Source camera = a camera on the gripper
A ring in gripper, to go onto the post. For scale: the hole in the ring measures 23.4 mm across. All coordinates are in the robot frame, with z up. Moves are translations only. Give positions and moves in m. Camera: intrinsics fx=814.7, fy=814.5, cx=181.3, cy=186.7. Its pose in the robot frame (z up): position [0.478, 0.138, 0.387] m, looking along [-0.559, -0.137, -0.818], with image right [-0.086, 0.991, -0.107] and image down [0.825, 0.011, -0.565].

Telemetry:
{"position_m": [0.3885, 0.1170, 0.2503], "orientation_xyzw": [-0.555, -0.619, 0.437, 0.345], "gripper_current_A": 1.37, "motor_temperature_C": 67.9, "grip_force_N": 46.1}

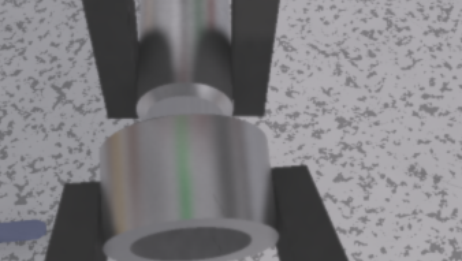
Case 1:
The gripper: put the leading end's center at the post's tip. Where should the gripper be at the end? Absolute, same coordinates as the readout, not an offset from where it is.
[0.3725, 0.1148, 0.2403]
